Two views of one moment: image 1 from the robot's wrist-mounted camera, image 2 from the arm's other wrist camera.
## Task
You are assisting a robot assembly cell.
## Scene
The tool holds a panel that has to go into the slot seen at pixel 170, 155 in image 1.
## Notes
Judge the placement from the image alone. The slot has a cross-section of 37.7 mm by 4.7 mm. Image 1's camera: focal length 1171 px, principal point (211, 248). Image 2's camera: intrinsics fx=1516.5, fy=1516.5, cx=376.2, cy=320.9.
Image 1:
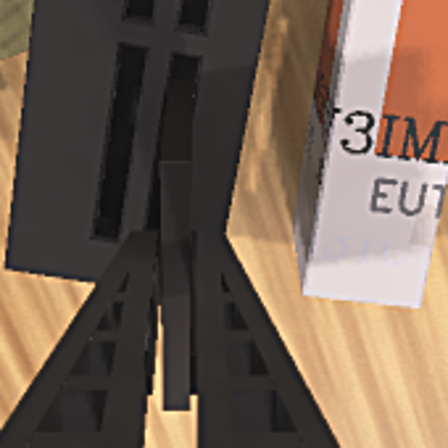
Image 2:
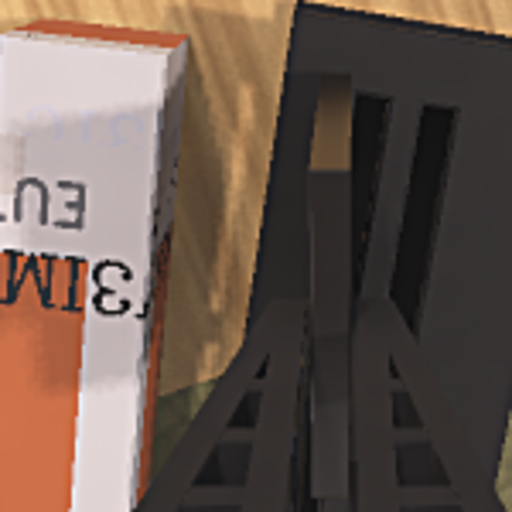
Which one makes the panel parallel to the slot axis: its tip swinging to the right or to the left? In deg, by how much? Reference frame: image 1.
1° right
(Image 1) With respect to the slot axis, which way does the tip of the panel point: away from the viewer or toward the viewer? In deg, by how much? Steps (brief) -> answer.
Tip at (181, 178)
50 mm back along its center line: (177, 271)
If it were straight, that would be at (170, 292)
The difference has a component of 21.5 px toward the viewer
At about 6.21 px/mm, that's 21.5 / 6.21 = 3.5 mm
Its back end leans asin(3.5 / 50) = 4° that way, so its tip points away from the viewer
So: 4° away
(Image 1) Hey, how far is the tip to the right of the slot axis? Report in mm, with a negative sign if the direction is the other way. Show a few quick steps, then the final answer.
Tip at (181, 178), slot at (170, 155)
Gap along the axis ≈ 2.3 mm
Pushed straight in, it lands at (181, 174)
Its miss has a component of 13.0 px to the right
Scale that way ≈ 5.34 px/mm
Offset = 13.0 / 5.34 = 2.4 mm
So: 2.4
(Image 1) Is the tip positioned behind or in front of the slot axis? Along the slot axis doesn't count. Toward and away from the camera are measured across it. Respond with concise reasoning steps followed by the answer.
Tip at (181, 178), slot at (170, 155)
Gap along the axis ≈ 2.3 mm
Pushed straight in, it lands at (181, 174)
Its miss has a component of 18.1 px away from the viewer
Scale that way ≈ 5.06 px/mm
Offset = 18.1 / 5.06 = 3.6 mm
So: behind
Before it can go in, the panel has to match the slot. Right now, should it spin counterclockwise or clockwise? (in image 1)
clockwise
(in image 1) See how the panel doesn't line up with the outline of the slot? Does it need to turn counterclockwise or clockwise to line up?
clockwise
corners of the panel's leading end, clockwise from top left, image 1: (169, 79), (192, 79), (192, 272), (170, 272)
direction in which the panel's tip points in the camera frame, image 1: [-0.01, -0.33, 0.95]
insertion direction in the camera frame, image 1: [0.01, -0.39, 0.92]
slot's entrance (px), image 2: (350, 226)
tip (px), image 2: (337, 203)
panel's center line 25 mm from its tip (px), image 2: (334, 252)
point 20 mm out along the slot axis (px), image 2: (353, 256)
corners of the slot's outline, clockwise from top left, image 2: (356, 94), (388, 100), (345, 351), (314, 346)
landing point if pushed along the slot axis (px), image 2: (336, 200)
